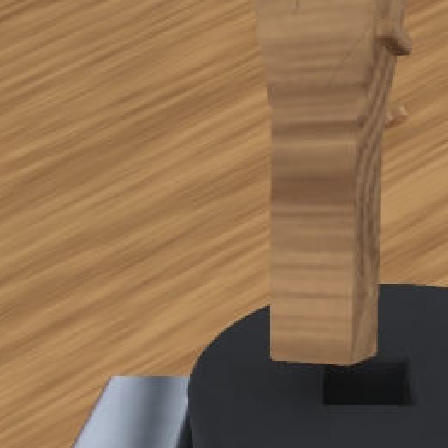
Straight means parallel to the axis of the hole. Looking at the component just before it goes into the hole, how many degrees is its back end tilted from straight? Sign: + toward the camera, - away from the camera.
-22°
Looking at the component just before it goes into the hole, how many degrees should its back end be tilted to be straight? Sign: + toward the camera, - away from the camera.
+22°
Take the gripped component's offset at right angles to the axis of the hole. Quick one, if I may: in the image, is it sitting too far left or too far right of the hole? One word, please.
left
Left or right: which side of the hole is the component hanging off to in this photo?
left
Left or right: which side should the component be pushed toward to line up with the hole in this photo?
right
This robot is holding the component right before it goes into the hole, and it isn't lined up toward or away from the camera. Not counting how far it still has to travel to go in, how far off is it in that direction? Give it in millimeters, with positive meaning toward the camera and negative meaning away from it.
+1.3 mm
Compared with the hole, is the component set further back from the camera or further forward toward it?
Further forward
